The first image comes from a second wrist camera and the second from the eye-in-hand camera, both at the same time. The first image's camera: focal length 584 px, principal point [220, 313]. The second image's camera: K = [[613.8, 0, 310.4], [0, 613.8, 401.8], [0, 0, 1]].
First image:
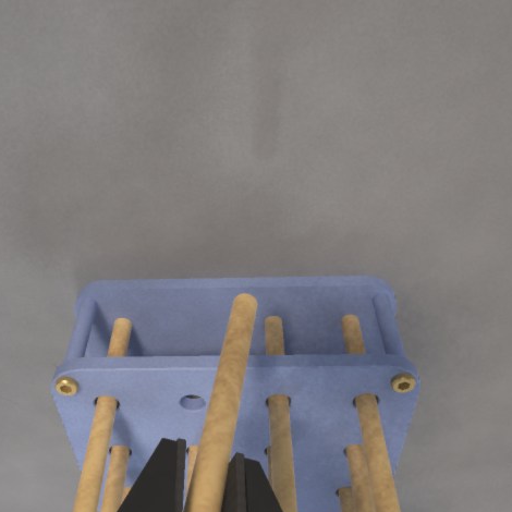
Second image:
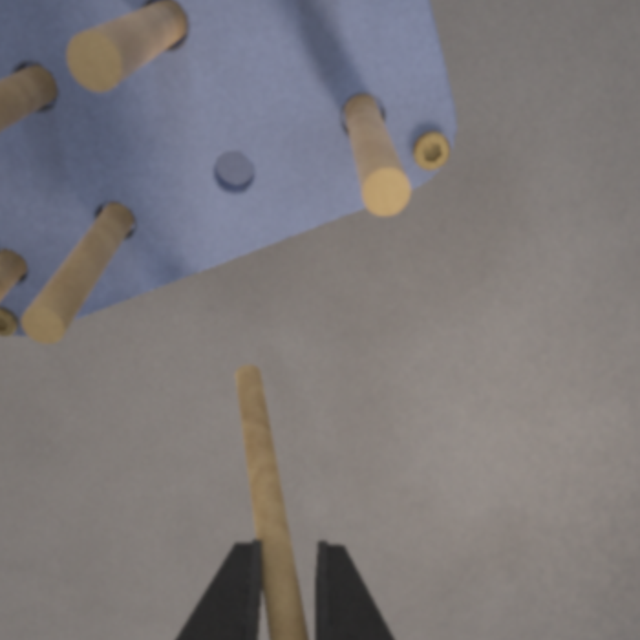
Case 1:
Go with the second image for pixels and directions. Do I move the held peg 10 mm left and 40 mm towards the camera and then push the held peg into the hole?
No. Swing the held peg's rear end 11 degrees left and 3 degrees towards the camera, pivoting on its tip. Then make that move, and guide it straight in.
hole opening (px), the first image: [192, 403]
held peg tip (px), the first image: [245, 303]
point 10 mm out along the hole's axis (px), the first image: [190, 434]
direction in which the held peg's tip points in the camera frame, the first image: [0.15, -0.57, 0.81]
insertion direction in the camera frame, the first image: [0.02, -0.69, 0.73]
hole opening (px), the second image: [233, 172]
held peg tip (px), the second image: [248, 374]
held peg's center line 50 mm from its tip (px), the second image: [279, 579]
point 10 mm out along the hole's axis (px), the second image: [227, 190]
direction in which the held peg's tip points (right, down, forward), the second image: [-0.17, -0.66, 0.73]
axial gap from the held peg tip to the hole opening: 2 mm
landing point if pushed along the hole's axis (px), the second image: [248, 370]
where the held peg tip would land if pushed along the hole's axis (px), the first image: [245, 298]

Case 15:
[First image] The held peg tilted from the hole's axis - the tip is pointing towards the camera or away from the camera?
away

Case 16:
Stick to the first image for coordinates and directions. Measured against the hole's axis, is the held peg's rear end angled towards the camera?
yes
